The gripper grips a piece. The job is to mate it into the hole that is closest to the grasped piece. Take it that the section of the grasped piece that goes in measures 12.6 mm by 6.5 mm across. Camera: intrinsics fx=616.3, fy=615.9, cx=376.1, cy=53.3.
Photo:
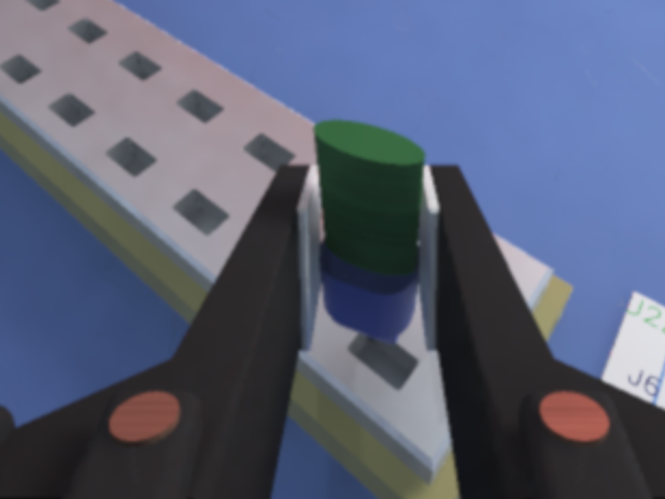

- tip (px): (369, 321)
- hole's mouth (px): (382, 355)
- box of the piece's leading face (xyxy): [338, 299, 400, 345]
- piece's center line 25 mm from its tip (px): (369, 252)
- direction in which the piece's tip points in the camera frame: [0.00, 0.75, 0.67]
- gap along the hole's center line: 10.7 mm
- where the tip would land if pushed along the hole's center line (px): (370, 345)
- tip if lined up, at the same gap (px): (383, 331)
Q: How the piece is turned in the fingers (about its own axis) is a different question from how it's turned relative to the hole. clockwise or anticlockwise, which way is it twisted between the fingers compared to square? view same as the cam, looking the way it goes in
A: clockwise
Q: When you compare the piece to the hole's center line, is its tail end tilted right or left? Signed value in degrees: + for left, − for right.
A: -0.2
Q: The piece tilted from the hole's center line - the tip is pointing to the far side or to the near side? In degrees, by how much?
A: 0.1° to the far side
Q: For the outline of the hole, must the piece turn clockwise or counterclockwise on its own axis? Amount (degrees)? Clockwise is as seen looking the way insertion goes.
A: 17.5° clockwise
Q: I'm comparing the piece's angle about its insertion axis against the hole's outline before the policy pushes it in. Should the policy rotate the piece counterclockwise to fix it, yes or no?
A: No.
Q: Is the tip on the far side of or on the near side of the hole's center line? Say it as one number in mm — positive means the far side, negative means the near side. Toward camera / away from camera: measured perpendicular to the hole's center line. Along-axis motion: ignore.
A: 1.9
